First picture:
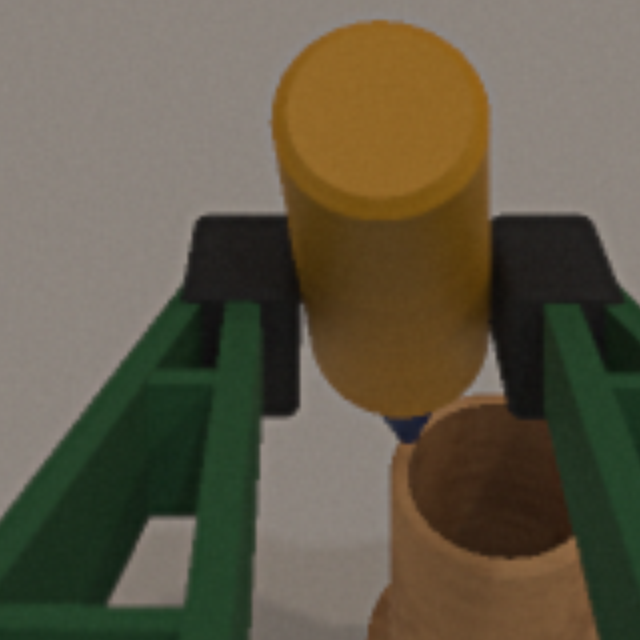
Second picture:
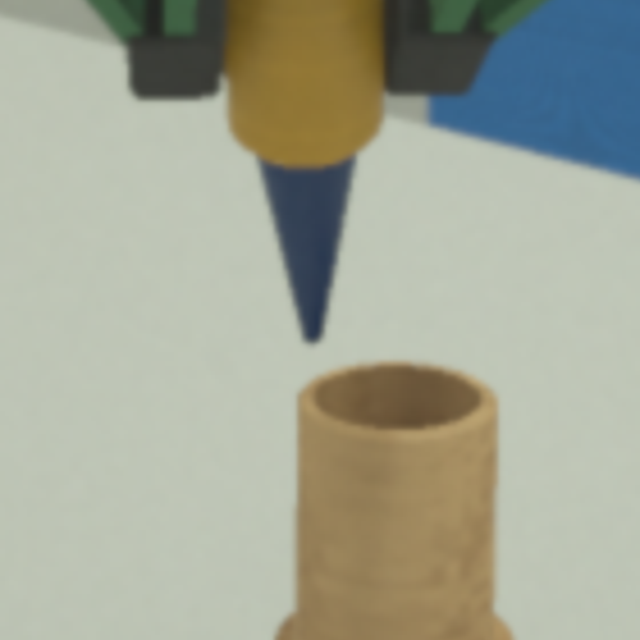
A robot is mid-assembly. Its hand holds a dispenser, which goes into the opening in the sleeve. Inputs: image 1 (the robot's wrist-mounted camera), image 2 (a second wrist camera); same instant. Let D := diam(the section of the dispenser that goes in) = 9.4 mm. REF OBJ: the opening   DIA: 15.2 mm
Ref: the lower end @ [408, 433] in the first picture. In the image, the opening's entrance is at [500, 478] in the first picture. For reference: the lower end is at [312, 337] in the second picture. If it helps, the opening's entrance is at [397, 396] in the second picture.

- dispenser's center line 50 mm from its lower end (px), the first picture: [385, 179]
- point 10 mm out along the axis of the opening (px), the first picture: [504, 398]
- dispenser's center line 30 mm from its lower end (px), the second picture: [303, 55]
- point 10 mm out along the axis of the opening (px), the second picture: [398, 290]
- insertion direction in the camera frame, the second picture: [-0.01, 0.98, 0.20]
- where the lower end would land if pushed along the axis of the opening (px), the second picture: [312, 399]
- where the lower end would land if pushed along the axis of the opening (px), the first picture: [407, 479]

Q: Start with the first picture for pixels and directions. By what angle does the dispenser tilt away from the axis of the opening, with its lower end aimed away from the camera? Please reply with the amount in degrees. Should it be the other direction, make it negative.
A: 20.9

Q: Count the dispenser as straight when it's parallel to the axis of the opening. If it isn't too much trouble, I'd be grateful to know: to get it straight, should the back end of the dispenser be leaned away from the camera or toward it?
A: Away

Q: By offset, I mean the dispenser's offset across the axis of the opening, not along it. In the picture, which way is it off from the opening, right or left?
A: left

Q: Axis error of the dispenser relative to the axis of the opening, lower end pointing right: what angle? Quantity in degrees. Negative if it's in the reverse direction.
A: 1.1

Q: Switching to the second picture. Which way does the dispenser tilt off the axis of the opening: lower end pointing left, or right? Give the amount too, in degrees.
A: right, 1.1 deg
